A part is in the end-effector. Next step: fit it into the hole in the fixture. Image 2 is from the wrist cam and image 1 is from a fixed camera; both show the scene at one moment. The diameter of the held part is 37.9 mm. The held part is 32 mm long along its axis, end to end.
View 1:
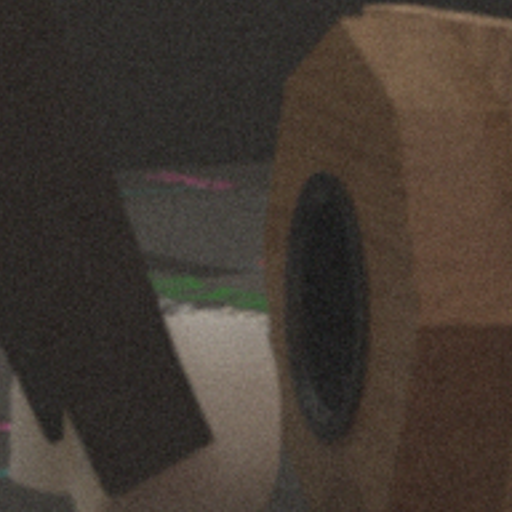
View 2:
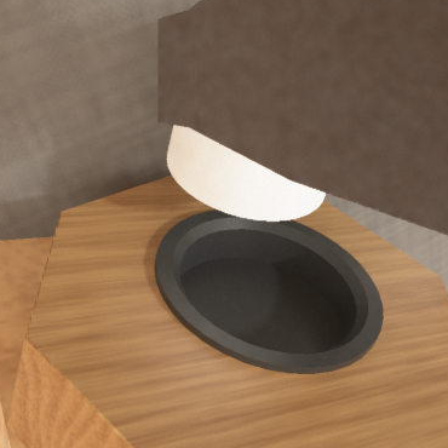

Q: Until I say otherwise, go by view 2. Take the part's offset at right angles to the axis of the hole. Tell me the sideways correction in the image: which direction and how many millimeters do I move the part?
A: Right, 12.8 mm

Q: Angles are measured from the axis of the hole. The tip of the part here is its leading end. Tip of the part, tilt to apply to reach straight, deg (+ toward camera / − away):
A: 3°

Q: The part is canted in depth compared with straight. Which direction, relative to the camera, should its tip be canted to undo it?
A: Toward the camera

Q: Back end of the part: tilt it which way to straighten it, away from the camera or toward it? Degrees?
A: Away from the camera, 3°

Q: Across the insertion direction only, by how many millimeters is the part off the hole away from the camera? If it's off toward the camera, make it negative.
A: +17.1 mm

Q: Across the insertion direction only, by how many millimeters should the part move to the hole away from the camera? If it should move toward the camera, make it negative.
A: -17.1 mm

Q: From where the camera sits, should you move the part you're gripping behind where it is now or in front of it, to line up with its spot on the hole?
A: In front
